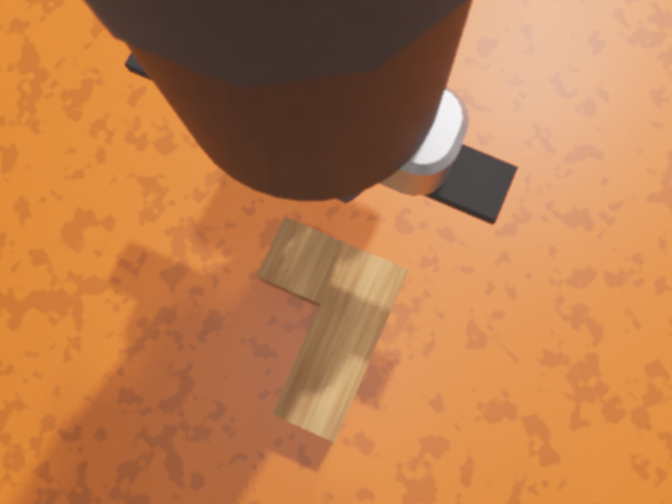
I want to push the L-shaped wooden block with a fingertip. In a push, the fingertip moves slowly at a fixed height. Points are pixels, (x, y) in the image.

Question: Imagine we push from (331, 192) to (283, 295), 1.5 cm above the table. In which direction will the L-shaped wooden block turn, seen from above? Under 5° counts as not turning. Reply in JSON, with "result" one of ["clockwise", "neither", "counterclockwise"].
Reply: {"result": "counterclockwise"}
